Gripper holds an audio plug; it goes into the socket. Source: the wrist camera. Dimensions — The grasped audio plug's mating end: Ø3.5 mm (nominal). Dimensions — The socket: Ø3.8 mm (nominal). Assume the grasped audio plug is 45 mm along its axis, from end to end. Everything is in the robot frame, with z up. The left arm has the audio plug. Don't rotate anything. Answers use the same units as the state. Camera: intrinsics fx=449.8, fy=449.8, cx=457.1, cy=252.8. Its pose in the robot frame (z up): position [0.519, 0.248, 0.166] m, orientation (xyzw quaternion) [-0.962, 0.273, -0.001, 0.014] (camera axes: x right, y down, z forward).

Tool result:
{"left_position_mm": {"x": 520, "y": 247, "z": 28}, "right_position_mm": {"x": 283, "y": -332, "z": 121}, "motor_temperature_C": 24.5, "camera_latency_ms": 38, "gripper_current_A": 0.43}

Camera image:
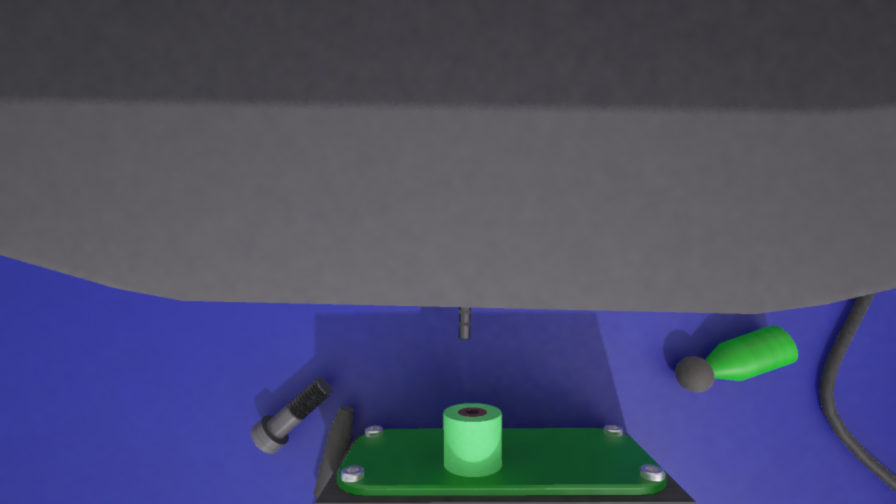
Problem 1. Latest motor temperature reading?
24.5 C

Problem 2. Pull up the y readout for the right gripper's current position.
-332 mm

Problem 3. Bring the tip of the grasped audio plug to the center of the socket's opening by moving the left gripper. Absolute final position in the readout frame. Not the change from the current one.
{"x": 511, "y": 228, "z": 28}

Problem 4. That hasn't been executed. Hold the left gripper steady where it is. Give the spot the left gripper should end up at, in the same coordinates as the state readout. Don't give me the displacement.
{"x": 520, "y": 247, "z": 28}
